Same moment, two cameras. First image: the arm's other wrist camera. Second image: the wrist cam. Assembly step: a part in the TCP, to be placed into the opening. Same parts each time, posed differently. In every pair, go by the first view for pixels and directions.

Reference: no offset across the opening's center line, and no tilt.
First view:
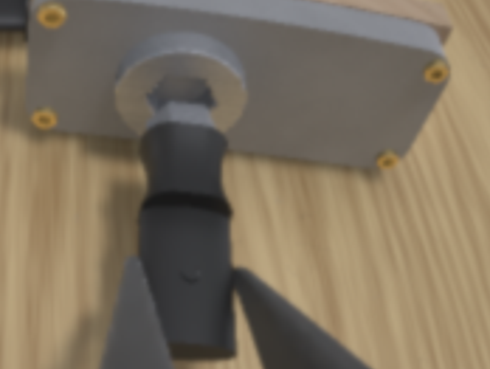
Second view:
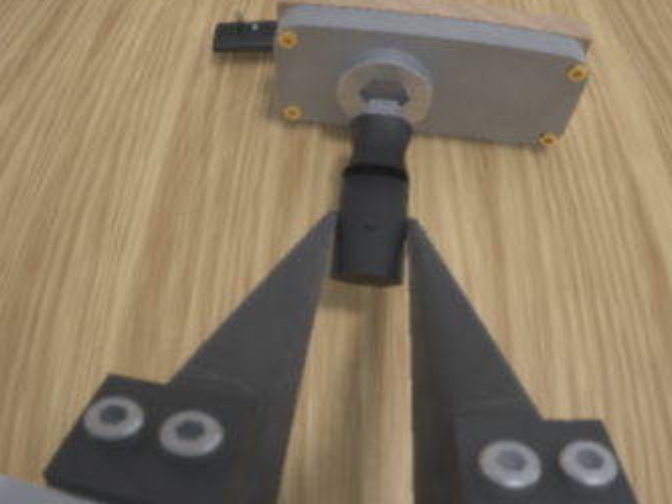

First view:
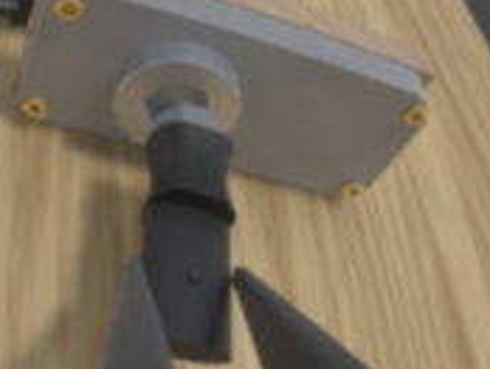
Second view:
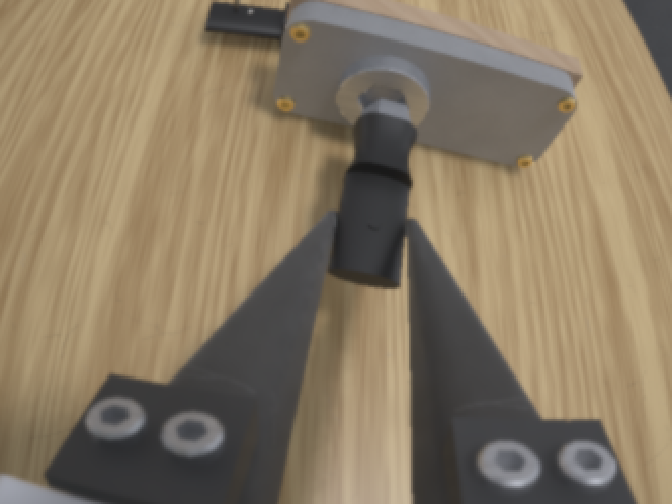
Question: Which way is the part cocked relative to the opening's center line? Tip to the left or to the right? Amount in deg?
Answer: Right, 2°
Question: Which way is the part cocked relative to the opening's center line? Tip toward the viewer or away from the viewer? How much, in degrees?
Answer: Away, 1°
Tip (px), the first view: (188, 126)
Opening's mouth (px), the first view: (177, 109)
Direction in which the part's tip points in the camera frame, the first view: [0.11, -0.82, 0.57]

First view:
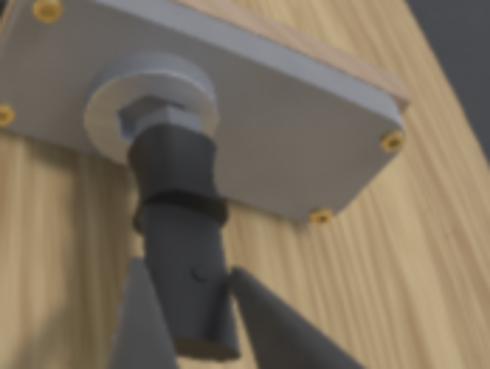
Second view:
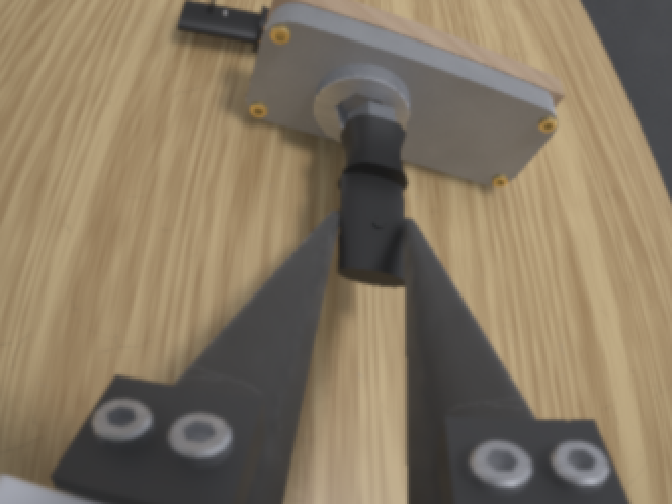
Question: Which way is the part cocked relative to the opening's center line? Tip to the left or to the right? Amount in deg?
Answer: Left, 3°
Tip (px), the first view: (167, 130)
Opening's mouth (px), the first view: (151, 123)
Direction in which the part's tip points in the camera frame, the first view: [-0.02, -0.80, 0.60]
